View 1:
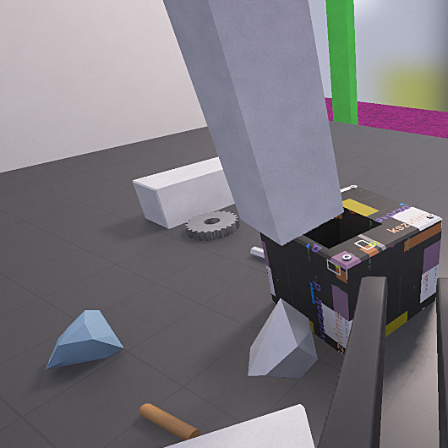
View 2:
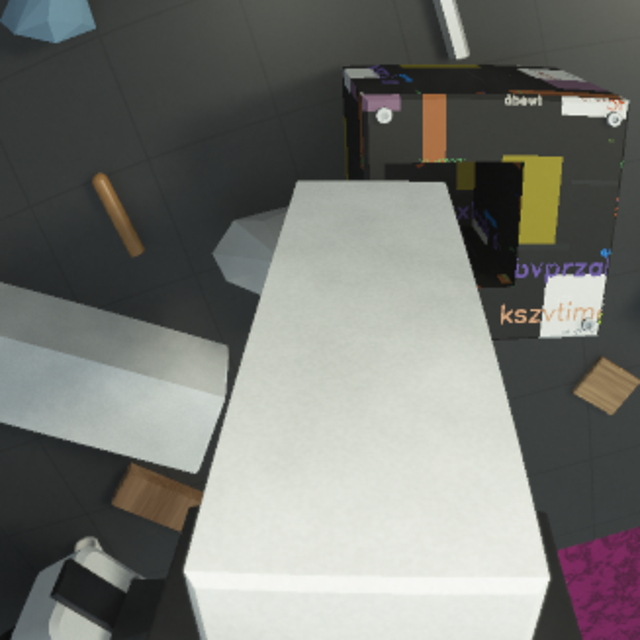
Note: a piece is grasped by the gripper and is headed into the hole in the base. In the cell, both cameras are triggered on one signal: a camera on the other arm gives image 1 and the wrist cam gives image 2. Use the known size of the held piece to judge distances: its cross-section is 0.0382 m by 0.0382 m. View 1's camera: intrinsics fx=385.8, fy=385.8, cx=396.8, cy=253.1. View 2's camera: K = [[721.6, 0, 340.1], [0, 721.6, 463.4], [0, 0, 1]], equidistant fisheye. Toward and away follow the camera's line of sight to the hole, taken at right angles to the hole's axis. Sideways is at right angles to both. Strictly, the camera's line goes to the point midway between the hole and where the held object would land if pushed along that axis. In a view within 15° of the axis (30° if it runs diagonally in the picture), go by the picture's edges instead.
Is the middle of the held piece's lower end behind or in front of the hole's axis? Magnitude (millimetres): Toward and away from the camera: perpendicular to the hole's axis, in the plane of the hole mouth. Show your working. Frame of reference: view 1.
View 1: tip at (292, 217), hole at (333, 224)
View 2: tip at (370, 246), hole at (453, 227)
Let g be the gap along the axis, d the offset away from view 1's camera, and s the offset to the right in view 1
s ≈ -21.6 mm
In view 1 it looks 4.7 mm out along the axis: 0.9 g + 0.44 d + 0.02 s = 4.7
In view 2 it looks -21.6 mm across the axis (right is positive): 0.92 d + 0.39 s = -21.6
Solving: g = 12.7 mm, d = -14.3 mm
Answer: In front, 14.3 mm

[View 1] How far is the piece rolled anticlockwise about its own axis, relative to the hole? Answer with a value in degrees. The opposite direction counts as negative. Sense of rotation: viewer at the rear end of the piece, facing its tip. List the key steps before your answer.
Across its tip, its midline runs from (262, 232) to (320, 204)
Matched to the hole, that would run from (262, 232) to (319, 203)
So it's rolled about 1° clockwise
Answer: -1

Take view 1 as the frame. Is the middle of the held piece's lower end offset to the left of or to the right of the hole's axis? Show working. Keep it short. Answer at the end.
Tip at (292, 217), hole at (333, 224)
Gap along the axis ≈ 12.9 mm
Pushed straight in, it lands at (295, 239)
Its miss has a component of 39.4 px to the left
Scale that way ≈ 1.83 px/mm
Offset = 39.4 / 1.83 = 21.5 mm
Answer: Left

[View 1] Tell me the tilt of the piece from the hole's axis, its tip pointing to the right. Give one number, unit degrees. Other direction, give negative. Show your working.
Tip at (292, 217)
50 mm back along its center line: (267, 120)
If it were straight, that would be at (279, 117)
The difference has a component of 11.8 px to the left
At about 2.32 px/mm, that's 11.8 / 2.32 = 5.1 mm
Its rear end leans asin(5.1 / 50) = 6° that way, so its tip points to the right
Answer: 6

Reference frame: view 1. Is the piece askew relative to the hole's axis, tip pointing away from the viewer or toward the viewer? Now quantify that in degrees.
Away, 4 degrees

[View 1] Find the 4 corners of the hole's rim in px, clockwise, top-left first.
(283, 224), (337, 204), (383, 223), (328, 249)

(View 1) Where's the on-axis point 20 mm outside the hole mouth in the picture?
(331, 191)

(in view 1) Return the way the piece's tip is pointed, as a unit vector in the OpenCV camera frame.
[0.07, 0.81, 0.59]

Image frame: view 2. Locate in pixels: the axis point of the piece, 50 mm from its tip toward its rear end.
(370, 335)

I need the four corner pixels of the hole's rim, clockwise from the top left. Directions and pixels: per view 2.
(384, 163), (524, 161), (514, 286), (385, 292)

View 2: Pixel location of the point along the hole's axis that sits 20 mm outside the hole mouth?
(470, 253)

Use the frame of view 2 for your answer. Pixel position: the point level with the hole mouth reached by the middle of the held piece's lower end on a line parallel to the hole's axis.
(365, 229)
